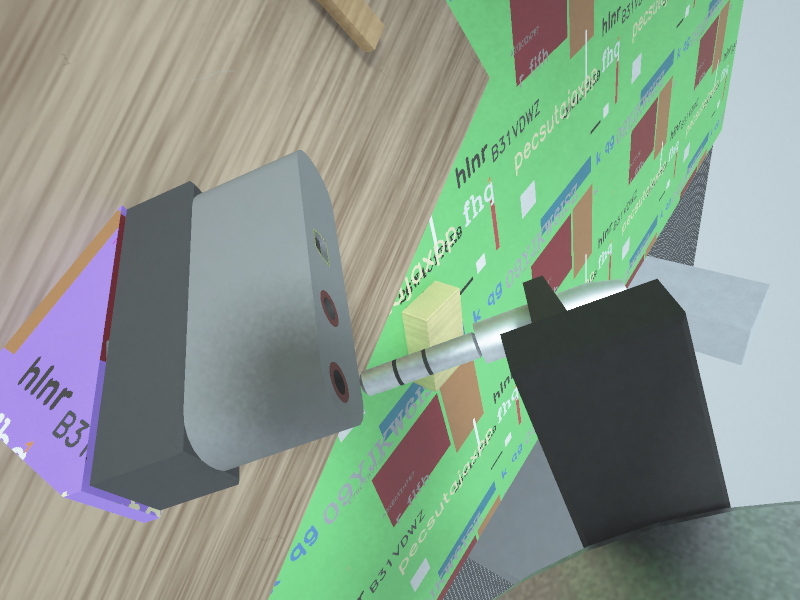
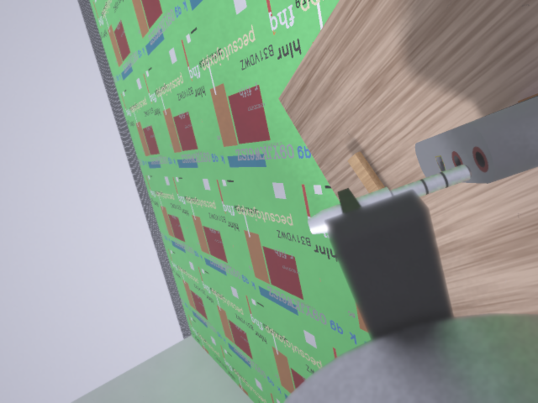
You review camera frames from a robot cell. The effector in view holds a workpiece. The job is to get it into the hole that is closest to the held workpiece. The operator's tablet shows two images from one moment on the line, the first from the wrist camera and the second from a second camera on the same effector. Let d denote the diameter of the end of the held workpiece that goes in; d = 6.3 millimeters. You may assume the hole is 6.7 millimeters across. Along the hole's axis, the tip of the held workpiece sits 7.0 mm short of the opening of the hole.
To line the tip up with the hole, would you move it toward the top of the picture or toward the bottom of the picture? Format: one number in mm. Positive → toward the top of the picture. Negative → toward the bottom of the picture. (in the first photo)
+2.5

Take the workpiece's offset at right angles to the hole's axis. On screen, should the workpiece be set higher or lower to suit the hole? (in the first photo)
higher

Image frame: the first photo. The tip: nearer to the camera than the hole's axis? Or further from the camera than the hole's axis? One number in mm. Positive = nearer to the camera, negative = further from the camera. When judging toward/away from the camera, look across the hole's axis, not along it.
+4.2

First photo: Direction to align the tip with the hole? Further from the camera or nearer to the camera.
further

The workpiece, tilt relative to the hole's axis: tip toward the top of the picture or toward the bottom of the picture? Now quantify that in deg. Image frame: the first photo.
0°

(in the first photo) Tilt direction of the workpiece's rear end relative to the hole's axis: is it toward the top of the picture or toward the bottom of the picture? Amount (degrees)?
0°
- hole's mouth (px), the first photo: [339, 382]
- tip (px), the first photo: [363, 384]
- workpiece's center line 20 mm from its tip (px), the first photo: [440, 357]
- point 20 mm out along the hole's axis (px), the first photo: [412, 356]
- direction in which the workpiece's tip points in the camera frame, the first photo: [-0.92, 0.35, 0.19]
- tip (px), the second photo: [468, 171]
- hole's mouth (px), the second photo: [480, 159]
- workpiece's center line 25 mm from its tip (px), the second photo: [403, 194]
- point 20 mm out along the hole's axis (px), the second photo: [428, 177]
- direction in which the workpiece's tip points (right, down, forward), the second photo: [0.92, -0.35, -0.19]
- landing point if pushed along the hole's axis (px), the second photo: [487, 164]
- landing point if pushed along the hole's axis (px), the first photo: [337, 393]

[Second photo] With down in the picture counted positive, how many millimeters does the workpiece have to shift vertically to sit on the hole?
-2.7 mm

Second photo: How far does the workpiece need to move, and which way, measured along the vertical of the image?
2.7 mm toward the top
